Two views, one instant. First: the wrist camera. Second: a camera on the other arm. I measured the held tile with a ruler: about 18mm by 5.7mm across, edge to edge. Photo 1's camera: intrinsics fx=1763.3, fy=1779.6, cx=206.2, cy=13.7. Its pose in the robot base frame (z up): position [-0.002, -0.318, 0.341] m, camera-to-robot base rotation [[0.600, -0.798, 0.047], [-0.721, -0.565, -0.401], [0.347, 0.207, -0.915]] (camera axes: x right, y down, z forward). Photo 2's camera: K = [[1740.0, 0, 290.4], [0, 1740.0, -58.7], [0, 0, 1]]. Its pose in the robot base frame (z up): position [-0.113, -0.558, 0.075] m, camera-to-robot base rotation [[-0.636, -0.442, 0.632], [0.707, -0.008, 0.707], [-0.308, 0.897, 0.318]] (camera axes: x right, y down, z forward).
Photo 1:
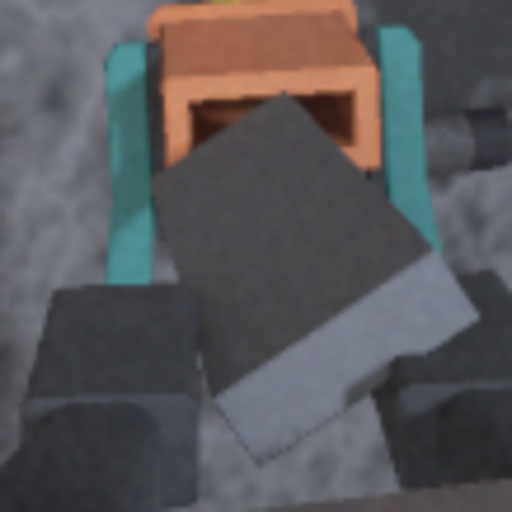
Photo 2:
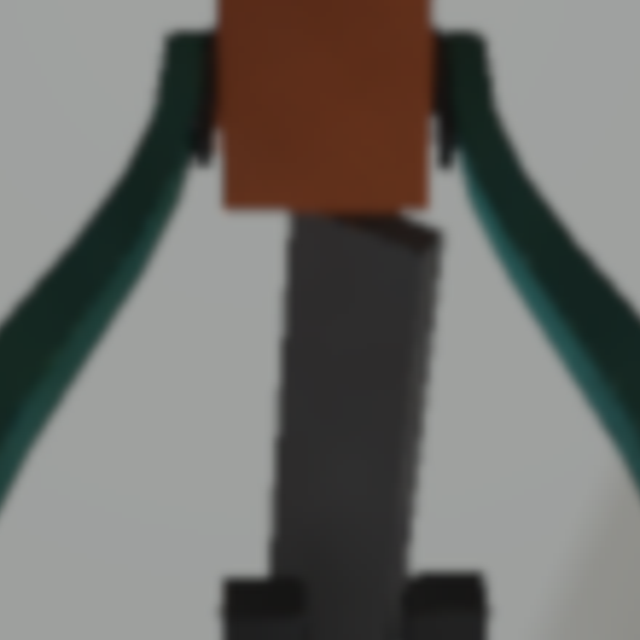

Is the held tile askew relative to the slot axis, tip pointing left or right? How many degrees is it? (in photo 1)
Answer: left, 4°
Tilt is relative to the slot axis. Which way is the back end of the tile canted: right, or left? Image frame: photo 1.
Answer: It's canted right.
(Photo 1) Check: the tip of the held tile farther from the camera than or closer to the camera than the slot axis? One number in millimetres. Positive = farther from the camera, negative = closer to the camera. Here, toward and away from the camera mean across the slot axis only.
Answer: 1.8
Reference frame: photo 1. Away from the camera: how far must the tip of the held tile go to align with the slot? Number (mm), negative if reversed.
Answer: -1.8
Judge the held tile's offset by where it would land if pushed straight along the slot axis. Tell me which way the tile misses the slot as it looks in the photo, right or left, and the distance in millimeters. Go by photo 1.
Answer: Left, 5.3 millimeters
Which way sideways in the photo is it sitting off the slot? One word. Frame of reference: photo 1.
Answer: left
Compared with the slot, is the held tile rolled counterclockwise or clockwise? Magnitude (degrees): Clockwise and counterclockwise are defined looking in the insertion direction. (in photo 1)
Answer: counterclockwise, 30°
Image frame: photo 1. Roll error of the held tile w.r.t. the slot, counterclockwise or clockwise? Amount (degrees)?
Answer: counterclockwise, 30°
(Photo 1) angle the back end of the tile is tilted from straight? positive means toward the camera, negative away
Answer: +5°
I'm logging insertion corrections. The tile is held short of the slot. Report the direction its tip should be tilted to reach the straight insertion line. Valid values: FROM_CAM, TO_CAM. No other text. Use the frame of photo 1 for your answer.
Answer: TO_CAM
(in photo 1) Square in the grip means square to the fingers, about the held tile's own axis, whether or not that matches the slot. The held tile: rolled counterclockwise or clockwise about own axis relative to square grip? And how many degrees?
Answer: counterclockwise, 31°
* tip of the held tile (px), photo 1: (231, 155)
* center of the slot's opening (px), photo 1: (272, 124)
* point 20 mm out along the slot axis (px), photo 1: (286, 175)
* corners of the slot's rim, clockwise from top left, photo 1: (188, 102), (354, 91), (356, 146), (191, 157)
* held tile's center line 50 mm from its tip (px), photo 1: (290, 259)
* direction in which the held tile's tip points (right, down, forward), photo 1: [-0.08, -0.09, 0.99]
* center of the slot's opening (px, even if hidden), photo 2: (324, 188)
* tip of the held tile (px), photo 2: (366, 215)
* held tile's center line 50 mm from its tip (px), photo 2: (340, 527)
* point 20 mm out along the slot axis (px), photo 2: (324, 331)
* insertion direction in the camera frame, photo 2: [-0.01, -0.93, -0.37]
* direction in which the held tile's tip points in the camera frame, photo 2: [0.05, -0.89, -0.46]
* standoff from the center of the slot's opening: 2.0 mm
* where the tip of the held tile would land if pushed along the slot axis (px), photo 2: (367, 200)
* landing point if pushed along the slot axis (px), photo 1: (230, 150)
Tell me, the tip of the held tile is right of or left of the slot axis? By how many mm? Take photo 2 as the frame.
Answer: right, 5.0 mm
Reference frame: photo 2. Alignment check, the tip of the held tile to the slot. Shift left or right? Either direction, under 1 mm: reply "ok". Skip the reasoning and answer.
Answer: left
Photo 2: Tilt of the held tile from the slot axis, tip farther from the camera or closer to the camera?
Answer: closer
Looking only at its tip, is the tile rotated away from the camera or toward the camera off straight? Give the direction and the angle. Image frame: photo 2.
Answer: Toward the camera, 6°
